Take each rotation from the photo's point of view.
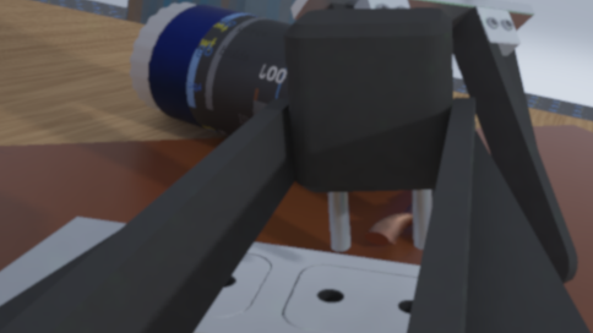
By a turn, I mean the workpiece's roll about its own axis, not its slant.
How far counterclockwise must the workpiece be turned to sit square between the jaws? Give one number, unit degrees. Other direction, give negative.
-3
